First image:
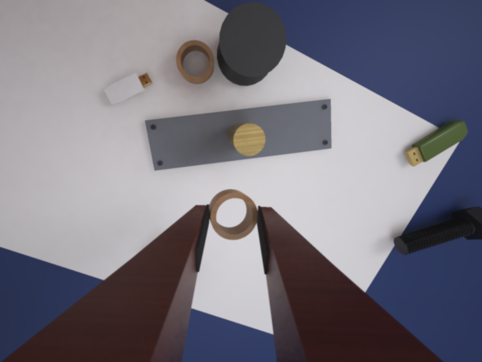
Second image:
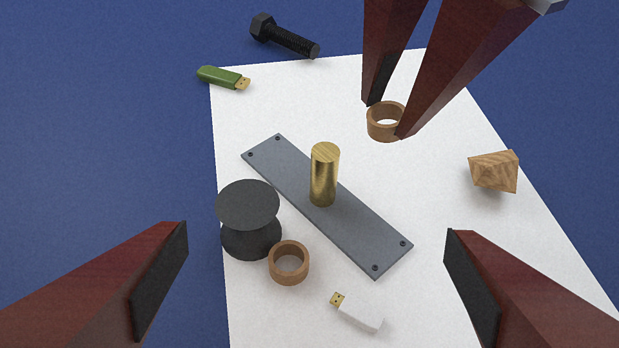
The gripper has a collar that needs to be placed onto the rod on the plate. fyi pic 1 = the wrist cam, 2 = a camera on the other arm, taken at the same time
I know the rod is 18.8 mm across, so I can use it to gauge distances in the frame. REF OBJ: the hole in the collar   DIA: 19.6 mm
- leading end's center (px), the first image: (230, 210)
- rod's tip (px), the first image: (249, 139)
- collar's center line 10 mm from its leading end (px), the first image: (233, 215)
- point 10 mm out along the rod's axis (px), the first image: (252, 141)
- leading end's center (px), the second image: (387, 129)
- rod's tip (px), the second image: (325, 151)
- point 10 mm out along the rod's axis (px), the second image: (326, 140)
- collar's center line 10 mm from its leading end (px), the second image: (386, 117)
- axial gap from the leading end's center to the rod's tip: 7.6 mm
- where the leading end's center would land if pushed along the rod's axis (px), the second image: (385, 137)
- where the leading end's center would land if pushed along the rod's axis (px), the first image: (229, 206)
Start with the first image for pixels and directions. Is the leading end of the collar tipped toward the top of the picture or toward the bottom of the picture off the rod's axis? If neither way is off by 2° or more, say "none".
down
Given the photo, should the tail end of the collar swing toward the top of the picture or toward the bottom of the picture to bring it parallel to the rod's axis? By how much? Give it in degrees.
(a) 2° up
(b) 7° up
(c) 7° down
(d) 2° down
c
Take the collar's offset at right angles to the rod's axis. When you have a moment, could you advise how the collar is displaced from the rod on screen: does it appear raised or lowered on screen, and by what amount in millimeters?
Lowered, 40.4 mm
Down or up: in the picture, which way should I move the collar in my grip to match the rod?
up
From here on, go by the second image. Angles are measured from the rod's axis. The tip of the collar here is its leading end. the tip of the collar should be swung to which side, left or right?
left
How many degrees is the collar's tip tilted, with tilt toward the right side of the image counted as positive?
10°
